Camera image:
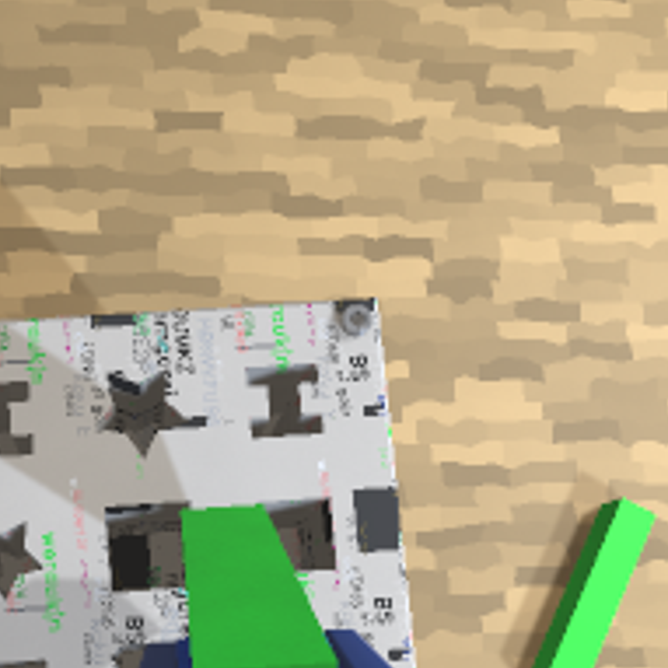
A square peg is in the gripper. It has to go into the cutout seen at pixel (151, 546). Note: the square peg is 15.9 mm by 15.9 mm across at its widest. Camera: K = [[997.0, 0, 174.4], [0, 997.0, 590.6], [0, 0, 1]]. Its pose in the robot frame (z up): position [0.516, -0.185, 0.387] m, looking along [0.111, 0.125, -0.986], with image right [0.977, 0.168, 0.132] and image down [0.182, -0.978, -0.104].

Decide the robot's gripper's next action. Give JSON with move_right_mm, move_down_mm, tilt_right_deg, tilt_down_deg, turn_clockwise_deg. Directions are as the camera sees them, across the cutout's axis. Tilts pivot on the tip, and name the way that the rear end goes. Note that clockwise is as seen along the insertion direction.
{"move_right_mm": -13.8, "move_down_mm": -1.9, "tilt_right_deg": 2, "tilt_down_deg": -22, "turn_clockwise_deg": 0}
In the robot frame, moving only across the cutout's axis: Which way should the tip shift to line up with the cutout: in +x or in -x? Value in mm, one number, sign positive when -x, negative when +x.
13.9
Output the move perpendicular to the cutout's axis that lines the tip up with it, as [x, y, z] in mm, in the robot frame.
[-13.9, -0.4, -1.1]
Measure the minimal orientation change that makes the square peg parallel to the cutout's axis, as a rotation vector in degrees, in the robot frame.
[-22, -2, -2]
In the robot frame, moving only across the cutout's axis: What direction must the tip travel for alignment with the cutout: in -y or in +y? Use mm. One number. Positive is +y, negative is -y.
-0.4
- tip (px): (224, 546)
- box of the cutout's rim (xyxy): [104, 500, 198, 593]
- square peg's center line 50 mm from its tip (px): (243, 629)
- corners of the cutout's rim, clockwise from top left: (104, 507), (190, 500), (198, 586), (110, 593)
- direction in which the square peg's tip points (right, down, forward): [-0.01, -0.29, 0.96]
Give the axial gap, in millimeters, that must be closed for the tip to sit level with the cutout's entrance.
Hard to tell from nearly end-on: roughly 4 to 26 mm. A side view would settle it.
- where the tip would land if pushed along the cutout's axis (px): (217, 556)
